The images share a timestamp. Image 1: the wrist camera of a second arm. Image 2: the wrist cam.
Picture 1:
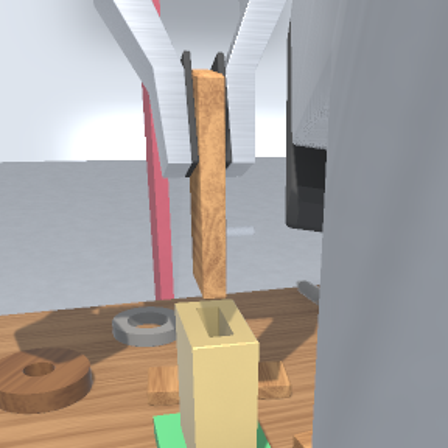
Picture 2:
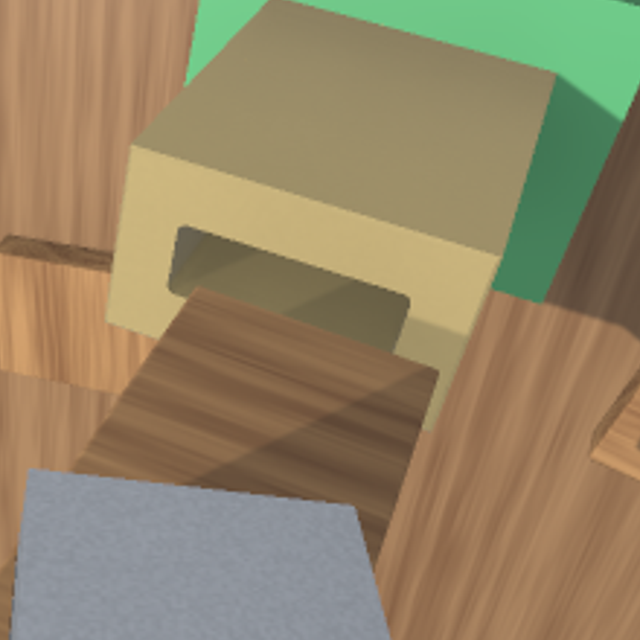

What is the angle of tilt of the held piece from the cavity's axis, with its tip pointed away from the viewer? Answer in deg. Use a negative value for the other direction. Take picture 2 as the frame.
0

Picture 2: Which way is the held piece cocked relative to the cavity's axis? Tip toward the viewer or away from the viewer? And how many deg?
0 degrees

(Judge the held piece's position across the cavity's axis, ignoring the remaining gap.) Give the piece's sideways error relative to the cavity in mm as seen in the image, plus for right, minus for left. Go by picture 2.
+5.0 mm

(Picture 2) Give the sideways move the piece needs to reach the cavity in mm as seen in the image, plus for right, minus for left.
-5.0 mm

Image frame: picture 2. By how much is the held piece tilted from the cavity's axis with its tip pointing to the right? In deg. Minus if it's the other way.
0

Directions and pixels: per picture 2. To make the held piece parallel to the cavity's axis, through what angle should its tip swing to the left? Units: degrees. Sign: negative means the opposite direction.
0
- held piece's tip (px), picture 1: (209, 287)
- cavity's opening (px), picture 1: (214, 321)
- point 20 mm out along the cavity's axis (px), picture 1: (213, 265)
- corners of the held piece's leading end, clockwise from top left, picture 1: (194, 276), (212, 275), (224, 299), (205, 300)
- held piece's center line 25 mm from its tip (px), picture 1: (207, 215)
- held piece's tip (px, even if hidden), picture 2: (307, 355)
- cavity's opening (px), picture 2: (284, 294)
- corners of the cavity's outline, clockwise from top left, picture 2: (178, 222), (413, 297), (389, 365), (166, 291)
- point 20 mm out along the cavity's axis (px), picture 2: (227, 394)
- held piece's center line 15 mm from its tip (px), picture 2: (265, 439)
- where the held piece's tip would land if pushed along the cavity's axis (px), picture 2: (332, 304)
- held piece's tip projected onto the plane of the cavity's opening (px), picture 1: (209, 315)
